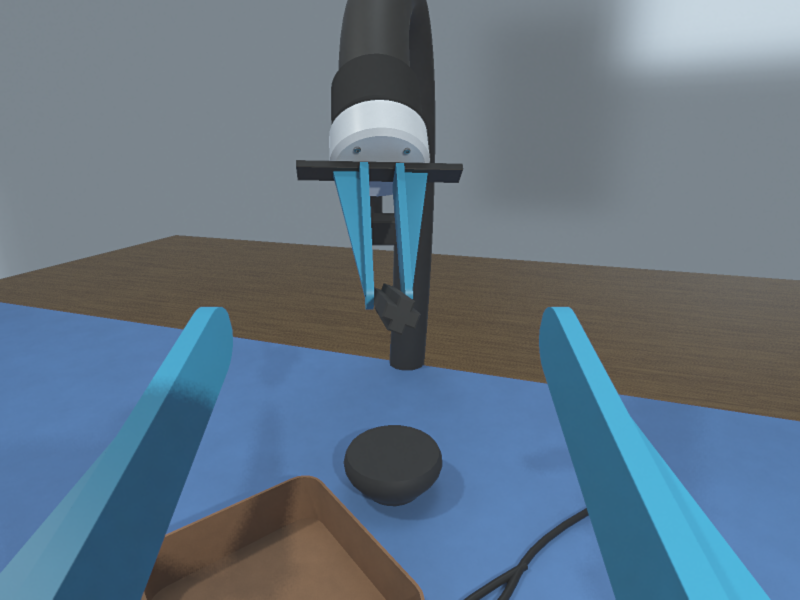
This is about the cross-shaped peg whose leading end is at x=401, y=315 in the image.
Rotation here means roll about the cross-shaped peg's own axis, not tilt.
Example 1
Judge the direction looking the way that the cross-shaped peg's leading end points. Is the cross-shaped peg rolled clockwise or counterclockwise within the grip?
Counterclockwise

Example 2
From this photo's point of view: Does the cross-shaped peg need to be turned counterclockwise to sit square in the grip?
Yes

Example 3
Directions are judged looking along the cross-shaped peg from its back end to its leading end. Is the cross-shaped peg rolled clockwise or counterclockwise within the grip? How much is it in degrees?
Counterclockwise, 21°

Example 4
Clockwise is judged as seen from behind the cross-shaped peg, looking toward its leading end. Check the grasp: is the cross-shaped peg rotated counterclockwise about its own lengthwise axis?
Yes
